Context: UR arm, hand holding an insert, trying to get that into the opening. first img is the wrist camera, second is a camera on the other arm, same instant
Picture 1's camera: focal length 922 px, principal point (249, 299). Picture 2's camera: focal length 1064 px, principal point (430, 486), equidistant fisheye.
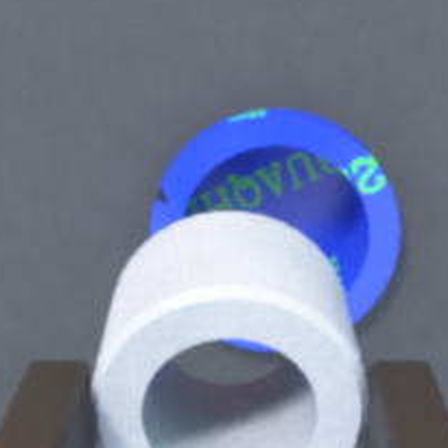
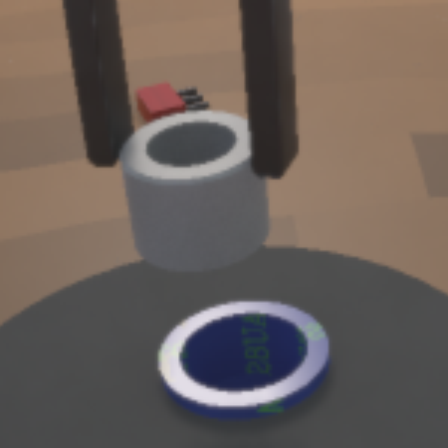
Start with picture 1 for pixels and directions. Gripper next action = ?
Swing the insert's tail end 3° toward the viewer, pivoting on its leading end. Move the insert 6.4 mm to the right. Then guide it straight in.
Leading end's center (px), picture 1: (229, 320)
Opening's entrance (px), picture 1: (275, 238)
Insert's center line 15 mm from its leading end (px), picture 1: (229, 384)
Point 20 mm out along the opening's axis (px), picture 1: (278, 287)
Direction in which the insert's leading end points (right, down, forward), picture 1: [-0.02, -0.44, 0.90]
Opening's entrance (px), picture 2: (243, 350)
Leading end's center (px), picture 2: (201, 230)
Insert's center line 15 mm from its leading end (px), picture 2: (194, 170)
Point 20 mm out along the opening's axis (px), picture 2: (235, 276)
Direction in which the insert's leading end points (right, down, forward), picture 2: [-0.03, 0.66, 0.75]
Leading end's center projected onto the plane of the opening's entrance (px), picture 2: (216, 346)
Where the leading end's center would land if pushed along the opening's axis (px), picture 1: (233, 238)
